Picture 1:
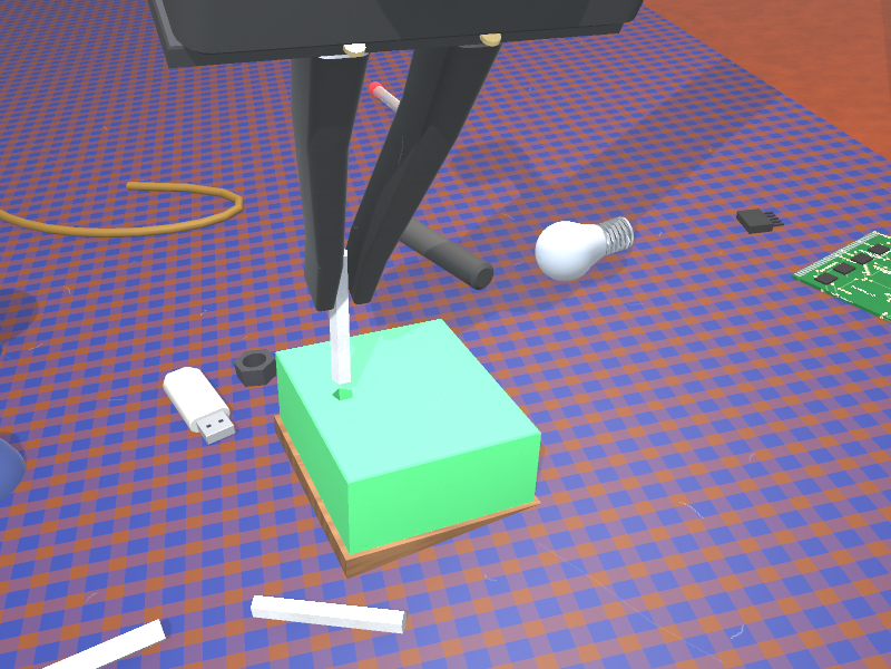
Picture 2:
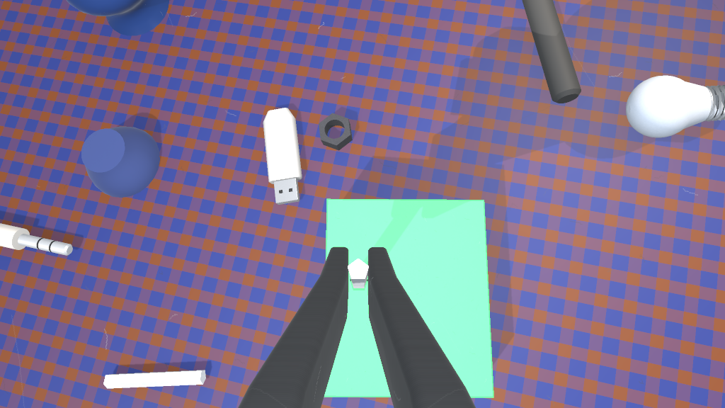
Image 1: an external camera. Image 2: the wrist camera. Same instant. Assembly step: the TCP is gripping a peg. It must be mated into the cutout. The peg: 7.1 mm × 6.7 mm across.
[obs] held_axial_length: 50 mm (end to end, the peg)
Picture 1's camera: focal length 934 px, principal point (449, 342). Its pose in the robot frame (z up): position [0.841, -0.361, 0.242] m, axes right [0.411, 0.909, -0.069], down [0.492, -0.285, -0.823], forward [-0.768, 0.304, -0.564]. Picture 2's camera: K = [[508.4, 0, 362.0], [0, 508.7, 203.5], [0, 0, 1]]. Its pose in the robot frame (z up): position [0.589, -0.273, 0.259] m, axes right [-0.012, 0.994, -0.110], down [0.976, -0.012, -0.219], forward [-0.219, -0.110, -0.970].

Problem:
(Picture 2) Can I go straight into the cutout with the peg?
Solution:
Yes. It's lined up and straight, so push it straight in.
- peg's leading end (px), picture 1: (342, 378)
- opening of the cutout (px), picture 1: (342, 394)
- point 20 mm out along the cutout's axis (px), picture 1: (341, 347)
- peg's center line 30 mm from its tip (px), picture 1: (339, 306)
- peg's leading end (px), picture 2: (358, 280)
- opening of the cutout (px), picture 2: (358, 282)
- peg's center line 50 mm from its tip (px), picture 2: (358, 269)
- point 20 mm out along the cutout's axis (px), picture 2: (358, 279)
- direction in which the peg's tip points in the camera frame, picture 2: [0.00, 0.22, 0.98]
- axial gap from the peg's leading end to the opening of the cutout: 6.6 mm
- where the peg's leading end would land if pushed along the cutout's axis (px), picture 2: (358, 282)
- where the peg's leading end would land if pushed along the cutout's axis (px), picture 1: (342, 393)
